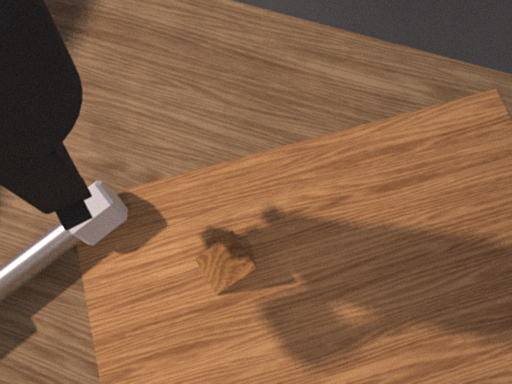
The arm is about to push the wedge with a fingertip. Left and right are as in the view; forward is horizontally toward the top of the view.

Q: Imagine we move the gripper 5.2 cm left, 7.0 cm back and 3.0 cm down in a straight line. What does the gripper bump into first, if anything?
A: Nothing
